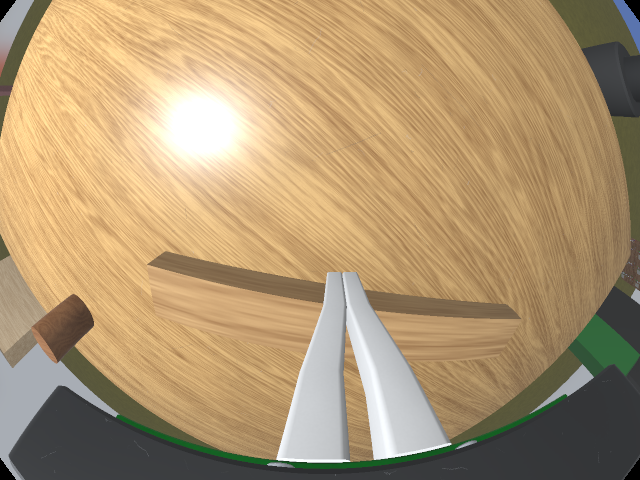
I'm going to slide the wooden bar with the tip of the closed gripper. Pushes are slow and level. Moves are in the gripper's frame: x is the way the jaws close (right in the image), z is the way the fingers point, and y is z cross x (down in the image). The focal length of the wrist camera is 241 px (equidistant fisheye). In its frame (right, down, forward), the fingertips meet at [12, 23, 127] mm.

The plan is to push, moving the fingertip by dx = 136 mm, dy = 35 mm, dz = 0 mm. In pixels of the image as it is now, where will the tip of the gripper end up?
[513, 312]

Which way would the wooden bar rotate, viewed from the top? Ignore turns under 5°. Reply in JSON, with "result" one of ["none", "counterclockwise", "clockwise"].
{"result": "none"}

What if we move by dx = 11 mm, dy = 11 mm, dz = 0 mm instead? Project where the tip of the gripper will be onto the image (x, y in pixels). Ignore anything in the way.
[361, 299]

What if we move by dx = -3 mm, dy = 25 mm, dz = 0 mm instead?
[334, 319]
